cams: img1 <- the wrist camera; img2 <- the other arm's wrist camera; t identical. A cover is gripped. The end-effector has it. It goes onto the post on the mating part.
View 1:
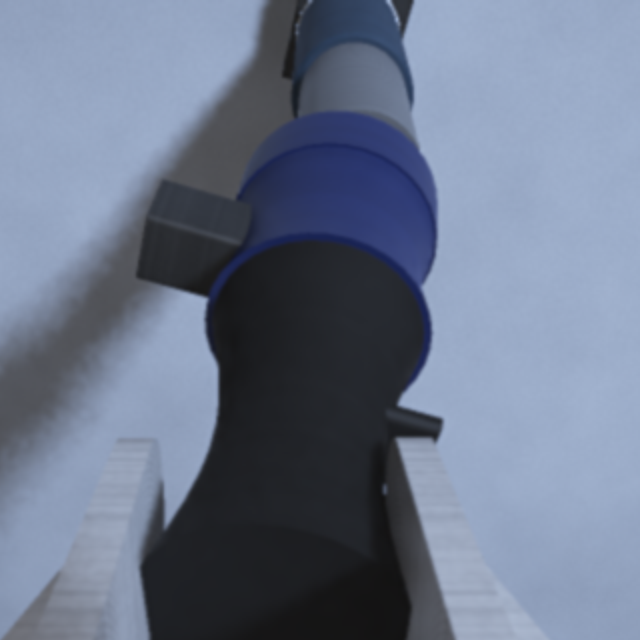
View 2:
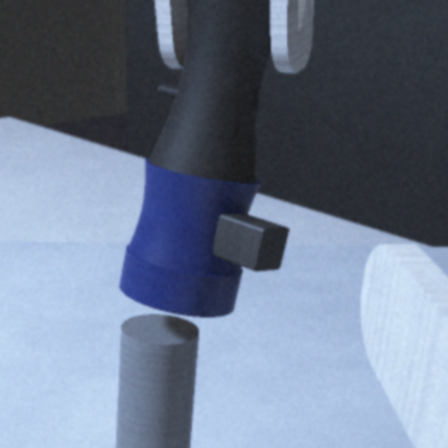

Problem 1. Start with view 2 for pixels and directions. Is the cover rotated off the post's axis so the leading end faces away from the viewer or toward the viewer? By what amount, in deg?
toward, 4°
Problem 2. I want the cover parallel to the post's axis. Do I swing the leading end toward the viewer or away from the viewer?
away
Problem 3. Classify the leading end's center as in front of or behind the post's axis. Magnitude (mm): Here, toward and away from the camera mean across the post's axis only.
in front, 0.2 mm
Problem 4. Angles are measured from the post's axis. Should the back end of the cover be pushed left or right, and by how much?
Left, 8°
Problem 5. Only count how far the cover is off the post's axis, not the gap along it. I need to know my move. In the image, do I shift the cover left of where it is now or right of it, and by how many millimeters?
Left of it, 3.2 mm
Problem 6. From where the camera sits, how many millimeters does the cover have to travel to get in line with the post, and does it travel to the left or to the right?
3.2 mm, to the left
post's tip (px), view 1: (358, 176)
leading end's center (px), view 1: (337, 206)
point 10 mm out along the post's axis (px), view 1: (360, 203)
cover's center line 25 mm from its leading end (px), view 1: (320, 314)
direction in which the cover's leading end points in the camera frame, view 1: [0.13, -0.68, 0.72]
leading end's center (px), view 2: (176, 297)
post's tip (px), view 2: (160, 328)
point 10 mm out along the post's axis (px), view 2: (162, 287)
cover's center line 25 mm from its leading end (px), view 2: (199, 188)
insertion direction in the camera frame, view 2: [-0.04, 0.95, 0.31]
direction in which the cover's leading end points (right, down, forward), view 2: [-0.18, 0.95, 0.25]
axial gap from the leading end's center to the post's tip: 7.8 mm
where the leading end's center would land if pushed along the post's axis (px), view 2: (174, 329)
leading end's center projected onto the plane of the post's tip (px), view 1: (337, 185)
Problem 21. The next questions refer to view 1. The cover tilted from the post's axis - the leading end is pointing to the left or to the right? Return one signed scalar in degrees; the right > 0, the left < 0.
5
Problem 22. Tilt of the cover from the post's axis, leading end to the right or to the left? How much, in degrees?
right, 5°
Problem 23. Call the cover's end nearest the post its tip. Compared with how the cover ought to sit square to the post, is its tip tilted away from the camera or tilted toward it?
Toward it
